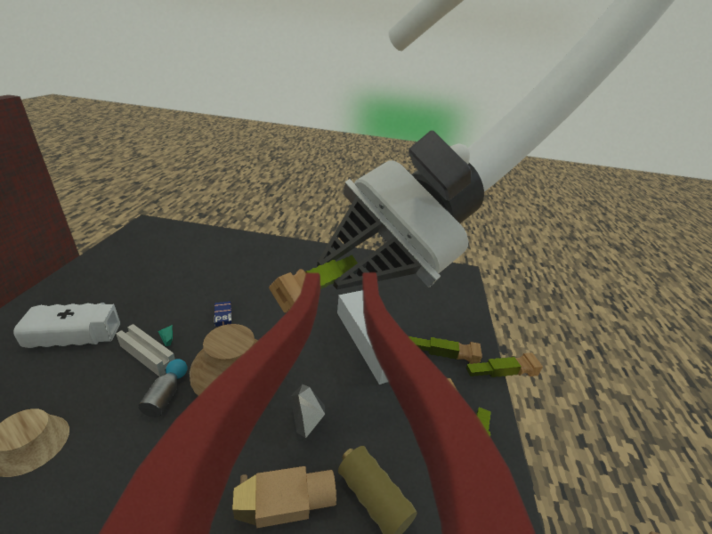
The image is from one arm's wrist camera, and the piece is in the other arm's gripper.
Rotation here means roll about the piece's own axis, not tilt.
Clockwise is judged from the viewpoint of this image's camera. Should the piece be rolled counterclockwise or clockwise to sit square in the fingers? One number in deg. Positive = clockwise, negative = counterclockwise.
-10

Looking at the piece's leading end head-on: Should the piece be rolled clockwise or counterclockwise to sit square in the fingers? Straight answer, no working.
counterclockwise

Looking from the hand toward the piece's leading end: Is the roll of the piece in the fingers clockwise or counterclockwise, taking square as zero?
counterclockwise
